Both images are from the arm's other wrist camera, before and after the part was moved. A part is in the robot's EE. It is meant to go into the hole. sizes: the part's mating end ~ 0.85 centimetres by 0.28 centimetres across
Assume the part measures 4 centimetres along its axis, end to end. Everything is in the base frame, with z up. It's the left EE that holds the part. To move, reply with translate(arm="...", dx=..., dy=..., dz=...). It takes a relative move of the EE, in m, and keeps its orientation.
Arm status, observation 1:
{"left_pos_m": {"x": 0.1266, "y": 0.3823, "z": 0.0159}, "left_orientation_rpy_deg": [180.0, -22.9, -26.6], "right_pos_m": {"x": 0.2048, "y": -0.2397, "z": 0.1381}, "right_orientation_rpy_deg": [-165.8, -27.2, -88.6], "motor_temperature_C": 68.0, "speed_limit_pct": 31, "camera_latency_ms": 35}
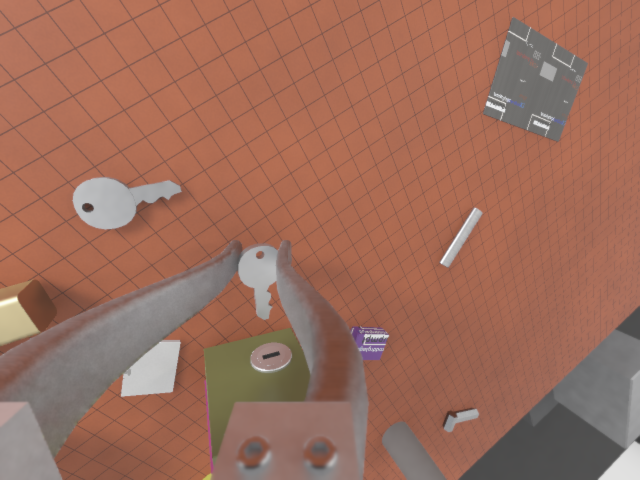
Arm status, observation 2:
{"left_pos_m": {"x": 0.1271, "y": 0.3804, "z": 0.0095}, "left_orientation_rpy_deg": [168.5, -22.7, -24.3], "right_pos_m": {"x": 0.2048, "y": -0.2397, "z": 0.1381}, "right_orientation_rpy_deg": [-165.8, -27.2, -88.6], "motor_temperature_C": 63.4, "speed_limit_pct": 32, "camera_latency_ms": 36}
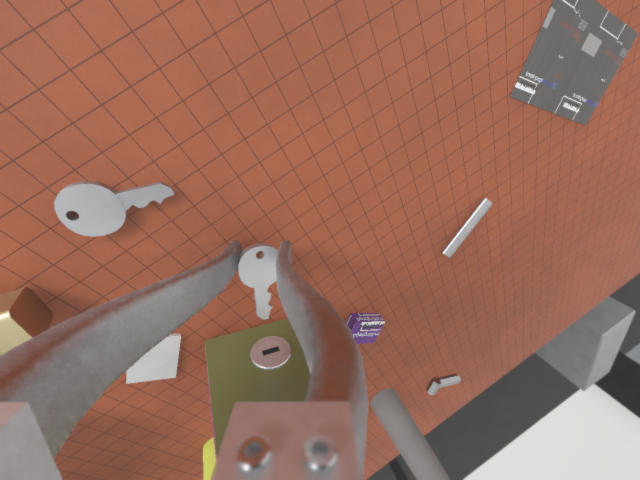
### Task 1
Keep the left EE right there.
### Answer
translate(arm="left", dx=0.0000, dy=0.0000, dz=0.0000)

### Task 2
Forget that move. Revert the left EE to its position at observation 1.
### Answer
translate(arm="left", dx=-0.0005, dy=0.0019, dz=0.0064)
